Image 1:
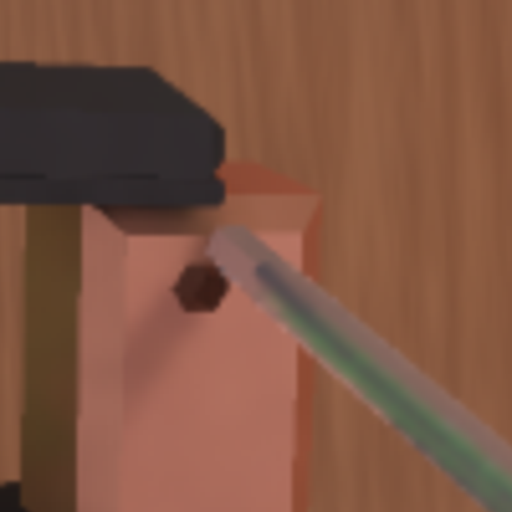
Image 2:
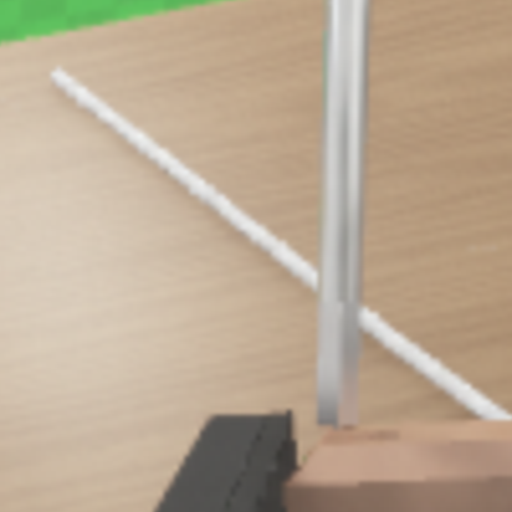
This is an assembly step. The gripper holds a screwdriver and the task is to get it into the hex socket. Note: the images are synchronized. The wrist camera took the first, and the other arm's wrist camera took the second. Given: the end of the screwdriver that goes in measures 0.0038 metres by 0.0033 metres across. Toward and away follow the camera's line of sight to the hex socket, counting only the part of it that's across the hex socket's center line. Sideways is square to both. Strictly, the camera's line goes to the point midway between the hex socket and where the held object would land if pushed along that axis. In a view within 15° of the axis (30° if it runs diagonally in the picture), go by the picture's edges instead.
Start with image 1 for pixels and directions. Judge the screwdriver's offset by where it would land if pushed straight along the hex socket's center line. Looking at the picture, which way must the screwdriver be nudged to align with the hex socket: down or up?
Down
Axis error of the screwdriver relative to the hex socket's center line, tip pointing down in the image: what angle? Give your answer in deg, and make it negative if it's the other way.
-4
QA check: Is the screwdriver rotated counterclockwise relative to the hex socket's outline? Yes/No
Yes
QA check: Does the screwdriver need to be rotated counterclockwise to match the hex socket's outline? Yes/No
No
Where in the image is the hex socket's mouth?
x=201, y=288
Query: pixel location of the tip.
x=230, y=246
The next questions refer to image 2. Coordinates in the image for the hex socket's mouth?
x=375, y=435
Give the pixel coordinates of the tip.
x=336, y=425
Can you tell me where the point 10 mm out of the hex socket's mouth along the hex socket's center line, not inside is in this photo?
x=370, y=308
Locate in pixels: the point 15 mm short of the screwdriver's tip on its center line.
x=341, y=238
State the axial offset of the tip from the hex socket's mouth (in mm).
0.7
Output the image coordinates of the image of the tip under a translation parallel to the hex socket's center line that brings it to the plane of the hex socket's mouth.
x=336, y=434
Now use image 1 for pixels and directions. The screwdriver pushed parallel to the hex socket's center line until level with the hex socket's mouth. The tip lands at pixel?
x=226, y=244
